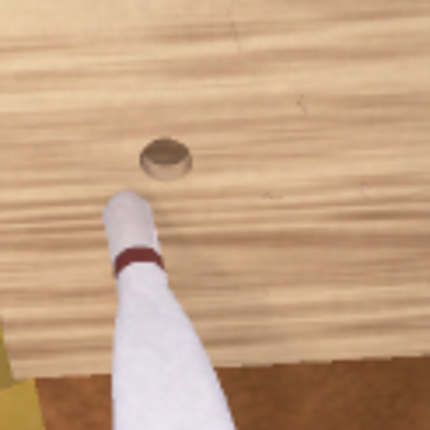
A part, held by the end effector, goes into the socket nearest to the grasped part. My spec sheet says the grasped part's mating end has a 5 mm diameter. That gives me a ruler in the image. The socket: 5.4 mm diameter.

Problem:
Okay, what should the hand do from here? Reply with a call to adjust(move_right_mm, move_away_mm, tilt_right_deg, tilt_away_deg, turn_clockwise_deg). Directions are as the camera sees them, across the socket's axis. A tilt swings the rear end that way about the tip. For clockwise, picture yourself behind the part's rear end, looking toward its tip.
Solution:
adjust(4.3, -3.8, -7, 1, 0)
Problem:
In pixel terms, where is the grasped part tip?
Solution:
[124, 203]
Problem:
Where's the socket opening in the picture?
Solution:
[166, 160]
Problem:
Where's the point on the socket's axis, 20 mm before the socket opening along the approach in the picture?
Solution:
[171, 296]
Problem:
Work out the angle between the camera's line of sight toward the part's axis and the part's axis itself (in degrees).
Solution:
38
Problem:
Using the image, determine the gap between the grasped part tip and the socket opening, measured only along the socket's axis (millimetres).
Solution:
1.9
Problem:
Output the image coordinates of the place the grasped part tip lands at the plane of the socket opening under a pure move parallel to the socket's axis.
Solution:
[124, 190]
